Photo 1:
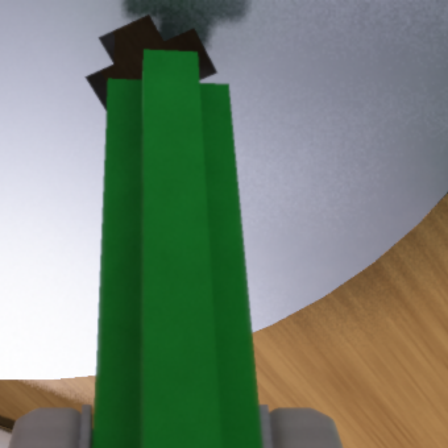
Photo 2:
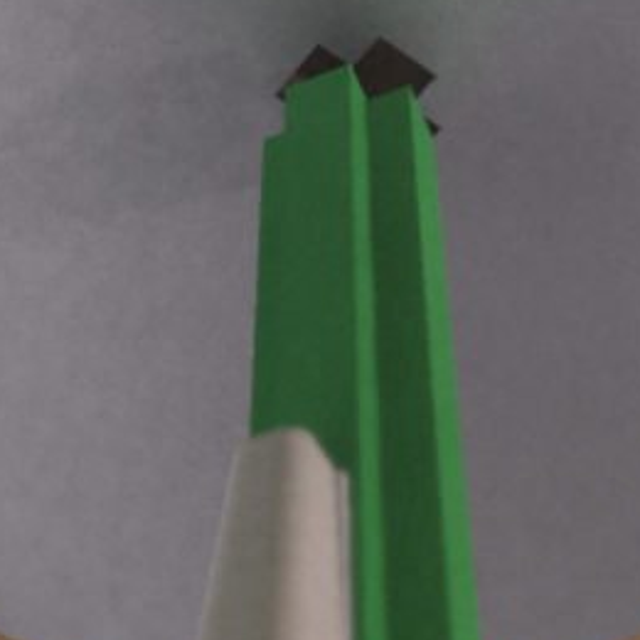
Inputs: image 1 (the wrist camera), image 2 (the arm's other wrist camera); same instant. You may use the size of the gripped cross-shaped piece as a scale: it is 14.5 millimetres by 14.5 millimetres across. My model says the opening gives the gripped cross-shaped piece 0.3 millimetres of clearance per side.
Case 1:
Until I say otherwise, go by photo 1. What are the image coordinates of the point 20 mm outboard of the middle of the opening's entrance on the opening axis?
(151, 169)
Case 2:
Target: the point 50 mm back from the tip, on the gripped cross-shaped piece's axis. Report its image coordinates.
(173, 401)
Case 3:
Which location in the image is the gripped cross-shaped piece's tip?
(166, 99)
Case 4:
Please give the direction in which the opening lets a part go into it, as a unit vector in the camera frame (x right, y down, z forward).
[0.00, -0.71, 0.71]
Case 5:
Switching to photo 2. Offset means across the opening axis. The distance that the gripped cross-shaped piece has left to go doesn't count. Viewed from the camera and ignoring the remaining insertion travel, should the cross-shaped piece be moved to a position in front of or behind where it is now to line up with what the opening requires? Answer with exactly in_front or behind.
behind
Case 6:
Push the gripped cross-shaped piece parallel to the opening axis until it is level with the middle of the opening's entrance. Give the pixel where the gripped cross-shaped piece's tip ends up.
(347, 98)
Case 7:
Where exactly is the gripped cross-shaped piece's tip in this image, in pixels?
(348, 134)
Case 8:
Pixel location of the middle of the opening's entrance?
(358, 112)
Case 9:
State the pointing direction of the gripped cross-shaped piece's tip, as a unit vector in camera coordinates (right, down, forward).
[0.00, -0.71, 0.71]
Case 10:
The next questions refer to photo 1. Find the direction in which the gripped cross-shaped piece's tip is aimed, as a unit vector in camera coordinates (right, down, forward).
[0.00, -0.71, 0.71]
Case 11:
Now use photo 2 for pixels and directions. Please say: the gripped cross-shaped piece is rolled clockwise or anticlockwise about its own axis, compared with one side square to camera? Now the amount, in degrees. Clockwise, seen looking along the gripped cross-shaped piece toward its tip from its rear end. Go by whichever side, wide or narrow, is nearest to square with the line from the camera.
Anticlockwise, 21°
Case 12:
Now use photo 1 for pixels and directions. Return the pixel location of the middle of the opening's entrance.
(151, 74)
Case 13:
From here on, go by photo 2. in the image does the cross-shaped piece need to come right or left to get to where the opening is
right
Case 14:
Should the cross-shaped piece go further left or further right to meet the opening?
right
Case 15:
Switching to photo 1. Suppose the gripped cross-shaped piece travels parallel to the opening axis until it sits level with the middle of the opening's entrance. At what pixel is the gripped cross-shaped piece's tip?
(166, 72)
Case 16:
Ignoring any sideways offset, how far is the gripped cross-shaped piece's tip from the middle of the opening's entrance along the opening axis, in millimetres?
6 mm
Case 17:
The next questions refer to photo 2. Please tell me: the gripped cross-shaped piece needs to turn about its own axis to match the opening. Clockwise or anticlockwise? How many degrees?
Anticlockwise, 30°
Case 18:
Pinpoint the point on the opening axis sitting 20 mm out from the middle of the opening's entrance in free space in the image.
(362, 235)
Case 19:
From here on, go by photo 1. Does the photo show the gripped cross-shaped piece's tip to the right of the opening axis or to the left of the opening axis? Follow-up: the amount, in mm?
Right, 2 mm
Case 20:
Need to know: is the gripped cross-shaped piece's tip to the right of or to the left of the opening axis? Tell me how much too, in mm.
Right, 2 mm
